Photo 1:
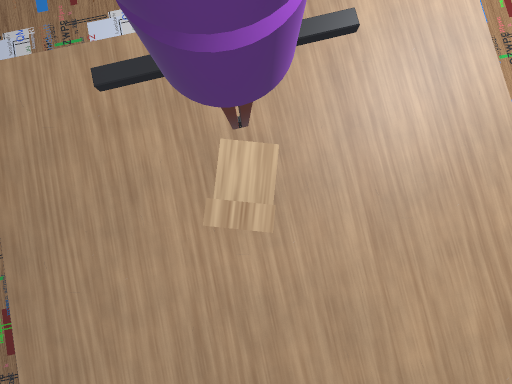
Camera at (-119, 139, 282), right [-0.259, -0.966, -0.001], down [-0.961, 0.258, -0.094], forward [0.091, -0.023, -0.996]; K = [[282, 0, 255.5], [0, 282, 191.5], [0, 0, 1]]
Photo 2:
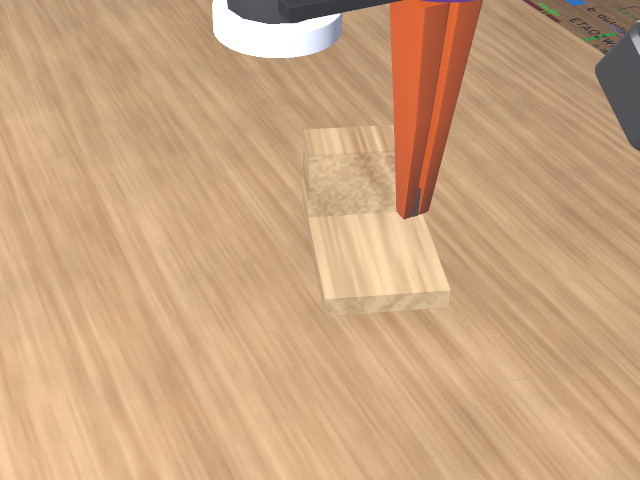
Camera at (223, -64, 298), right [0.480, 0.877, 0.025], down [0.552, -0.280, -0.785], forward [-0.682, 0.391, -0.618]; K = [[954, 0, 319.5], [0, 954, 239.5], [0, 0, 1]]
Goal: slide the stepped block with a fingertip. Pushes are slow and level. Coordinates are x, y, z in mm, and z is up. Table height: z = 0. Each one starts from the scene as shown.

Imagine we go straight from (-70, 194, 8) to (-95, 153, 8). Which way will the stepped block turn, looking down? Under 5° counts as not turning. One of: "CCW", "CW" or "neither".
neither

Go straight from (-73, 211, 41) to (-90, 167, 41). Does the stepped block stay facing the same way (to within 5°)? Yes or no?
Yes

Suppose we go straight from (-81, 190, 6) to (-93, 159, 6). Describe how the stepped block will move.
It slides along with almost no turn.

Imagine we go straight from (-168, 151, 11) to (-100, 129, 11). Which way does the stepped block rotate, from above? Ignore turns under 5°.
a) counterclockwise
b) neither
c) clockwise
a

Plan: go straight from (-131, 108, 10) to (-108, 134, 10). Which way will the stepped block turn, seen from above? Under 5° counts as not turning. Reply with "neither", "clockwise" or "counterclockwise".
neither
